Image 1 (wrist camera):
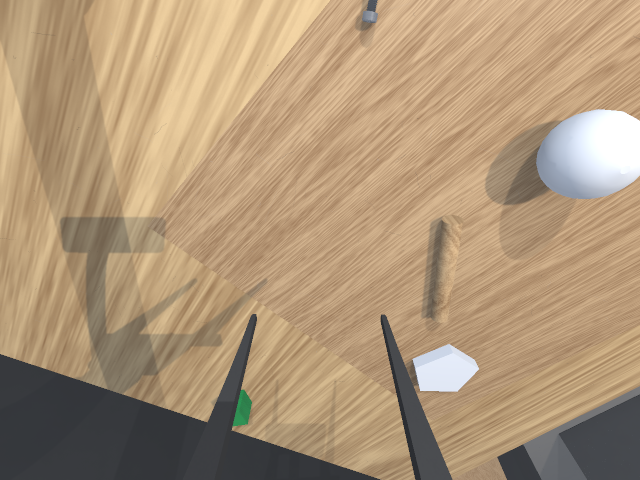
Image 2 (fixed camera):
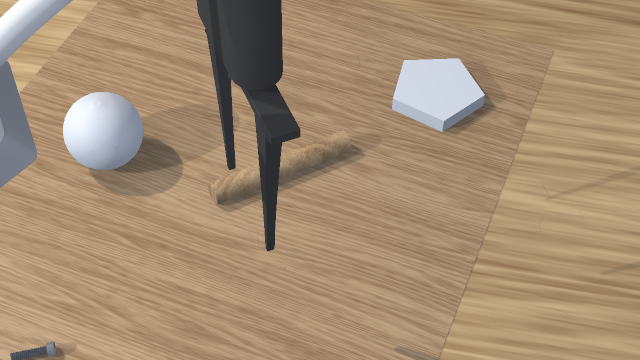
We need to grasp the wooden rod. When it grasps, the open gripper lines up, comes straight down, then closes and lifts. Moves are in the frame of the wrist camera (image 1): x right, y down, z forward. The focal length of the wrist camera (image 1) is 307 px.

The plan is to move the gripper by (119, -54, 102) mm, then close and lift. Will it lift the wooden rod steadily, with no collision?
No.
